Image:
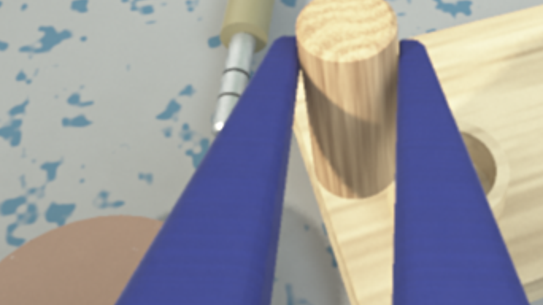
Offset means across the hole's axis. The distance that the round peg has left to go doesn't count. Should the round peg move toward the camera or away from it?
away
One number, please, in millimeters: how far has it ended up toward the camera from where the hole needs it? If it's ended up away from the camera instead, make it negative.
+8 mm
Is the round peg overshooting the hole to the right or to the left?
left
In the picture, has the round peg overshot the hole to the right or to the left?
It has overshot to the left.
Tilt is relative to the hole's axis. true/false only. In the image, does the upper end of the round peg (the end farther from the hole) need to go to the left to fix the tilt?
false
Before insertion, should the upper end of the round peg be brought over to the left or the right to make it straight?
right
